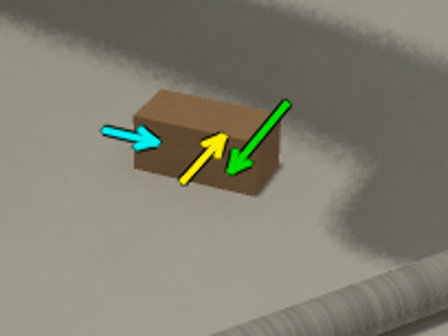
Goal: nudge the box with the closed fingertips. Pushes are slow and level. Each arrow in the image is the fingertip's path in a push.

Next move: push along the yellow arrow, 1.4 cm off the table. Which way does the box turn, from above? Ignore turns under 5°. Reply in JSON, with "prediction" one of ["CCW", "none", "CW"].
{"prediction": "CCW"}
